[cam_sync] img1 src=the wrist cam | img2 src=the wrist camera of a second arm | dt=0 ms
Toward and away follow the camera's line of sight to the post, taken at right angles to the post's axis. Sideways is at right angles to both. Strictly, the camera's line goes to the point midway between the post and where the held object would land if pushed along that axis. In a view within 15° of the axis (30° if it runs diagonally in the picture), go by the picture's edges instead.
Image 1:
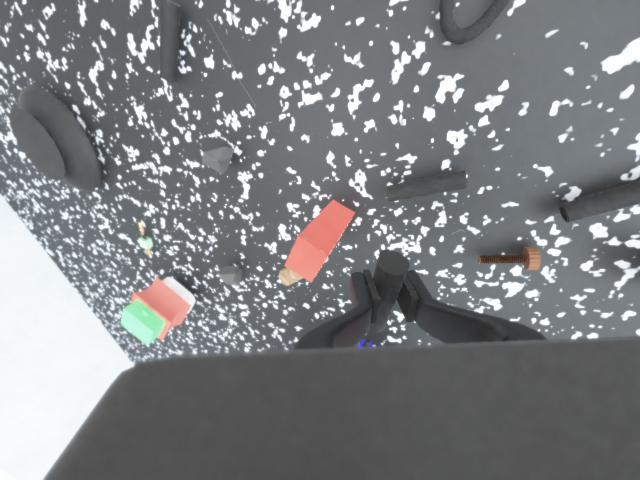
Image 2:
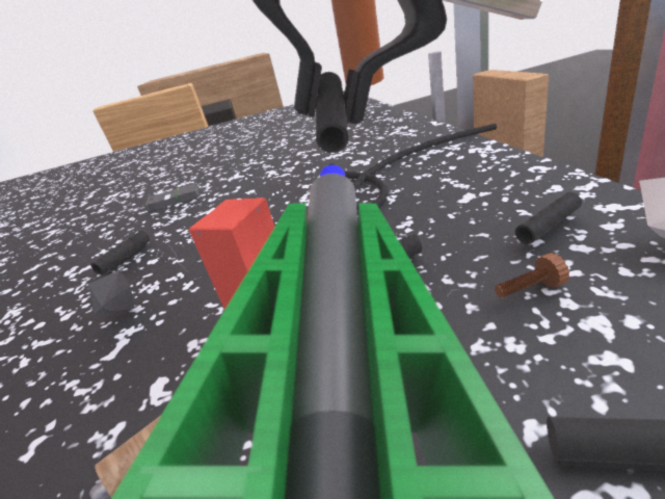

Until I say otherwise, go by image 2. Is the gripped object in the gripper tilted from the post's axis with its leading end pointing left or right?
right

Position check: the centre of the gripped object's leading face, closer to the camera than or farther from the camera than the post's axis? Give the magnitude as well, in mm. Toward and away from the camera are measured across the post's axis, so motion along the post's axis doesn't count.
0 mm

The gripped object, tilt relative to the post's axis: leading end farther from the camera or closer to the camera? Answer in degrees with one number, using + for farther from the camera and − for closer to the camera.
3

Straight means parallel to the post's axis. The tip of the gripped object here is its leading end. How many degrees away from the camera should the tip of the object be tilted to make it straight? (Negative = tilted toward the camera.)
-3°
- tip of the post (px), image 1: (367, 340)
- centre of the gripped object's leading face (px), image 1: (374, 322)
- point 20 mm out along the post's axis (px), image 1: (374, 320)
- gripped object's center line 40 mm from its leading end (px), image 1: (390, 270)
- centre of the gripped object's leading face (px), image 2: (332, 138)
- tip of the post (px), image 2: (332, 166)
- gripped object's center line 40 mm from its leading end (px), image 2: (329, 89)
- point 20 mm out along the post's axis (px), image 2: (332, 136)
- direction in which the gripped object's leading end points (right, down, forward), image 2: [0.03, 0.71, -0.71]
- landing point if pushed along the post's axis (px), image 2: (332, 166)
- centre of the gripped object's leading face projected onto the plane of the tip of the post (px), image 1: (367, 340)
